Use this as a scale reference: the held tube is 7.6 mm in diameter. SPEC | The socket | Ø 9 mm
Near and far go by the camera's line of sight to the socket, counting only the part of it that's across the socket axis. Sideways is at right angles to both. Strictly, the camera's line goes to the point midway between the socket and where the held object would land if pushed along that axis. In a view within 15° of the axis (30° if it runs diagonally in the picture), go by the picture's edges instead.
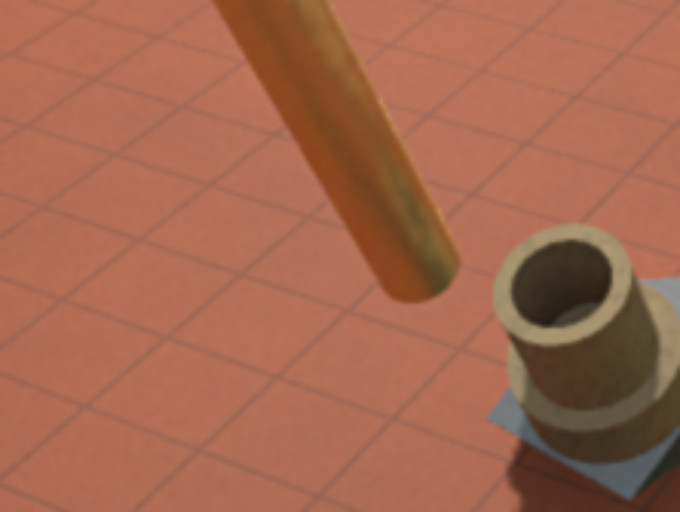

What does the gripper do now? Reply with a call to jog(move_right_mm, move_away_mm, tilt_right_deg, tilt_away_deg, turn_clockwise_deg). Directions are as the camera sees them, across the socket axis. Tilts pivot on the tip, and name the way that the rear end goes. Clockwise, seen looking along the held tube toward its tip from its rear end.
jog(10.2, -8.7, 0, 1, 0)
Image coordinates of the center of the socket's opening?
(561, 283)
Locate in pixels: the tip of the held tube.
(419, 267)
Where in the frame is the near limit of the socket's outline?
(582, 321)
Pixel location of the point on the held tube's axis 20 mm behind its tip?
(343, 130)
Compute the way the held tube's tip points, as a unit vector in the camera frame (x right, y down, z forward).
[0.29, 0.53, 0.80]
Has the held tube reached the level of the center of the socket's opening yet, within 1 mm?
Yes
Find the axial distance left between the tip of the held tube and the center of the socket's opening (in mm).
0
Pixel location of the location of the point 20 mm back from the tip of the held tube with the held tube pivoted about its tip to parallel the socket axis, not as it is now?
(340, 129)
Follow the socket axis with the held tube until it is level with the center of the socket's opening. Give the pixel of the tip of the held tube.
(420, 268)
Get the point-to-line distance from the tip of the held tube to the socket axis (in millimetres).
13
